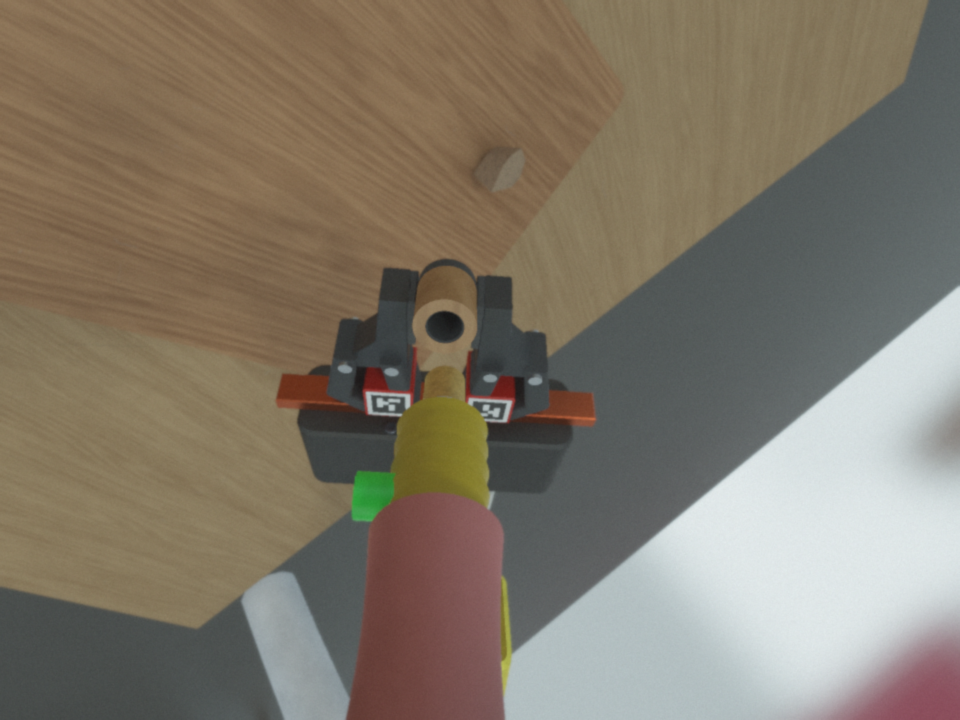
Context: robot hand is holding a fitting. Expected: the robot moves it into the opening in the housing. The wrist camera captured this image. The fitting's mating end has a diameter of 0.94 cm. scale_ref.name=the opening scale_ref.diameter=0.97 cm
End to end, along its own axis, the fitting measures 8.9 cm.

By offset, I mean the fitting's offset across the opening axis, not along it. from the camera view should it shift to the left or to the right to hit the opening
to the left

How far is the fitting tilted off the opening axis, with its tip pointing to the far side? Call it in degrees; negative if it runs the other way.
1

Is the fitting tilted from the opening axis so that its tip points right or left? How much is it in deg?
0°

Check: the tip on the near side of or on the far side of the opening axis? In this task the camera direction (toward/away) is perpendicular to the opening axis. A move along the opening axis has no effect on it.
near side

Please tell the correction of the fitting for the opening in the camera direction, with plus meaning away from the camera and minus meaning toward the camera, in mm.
+1.5 mm

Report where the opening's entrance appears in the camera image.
[444, 327]

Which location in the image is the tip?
[445, 380]

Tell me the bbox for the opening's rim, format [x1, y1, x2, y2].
[427, 312, 462, 341]

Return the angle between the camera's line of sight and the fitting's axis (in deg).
37

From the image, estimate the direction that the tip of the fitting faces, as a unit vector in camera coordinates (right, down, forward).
[-0.01, -0.58, 0.81]

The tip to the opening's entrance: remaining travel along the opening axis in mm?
25.1 mm

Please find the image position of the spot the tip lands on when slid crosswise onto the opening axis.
[441, 385]

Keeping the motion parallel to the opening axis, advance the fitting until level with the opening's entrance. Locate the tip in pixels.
[448, 322]

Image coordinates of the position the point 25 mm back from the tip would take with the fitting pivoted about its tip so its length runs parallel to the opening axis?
[441, 458]

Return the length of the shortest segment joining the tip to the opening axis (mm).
1.7
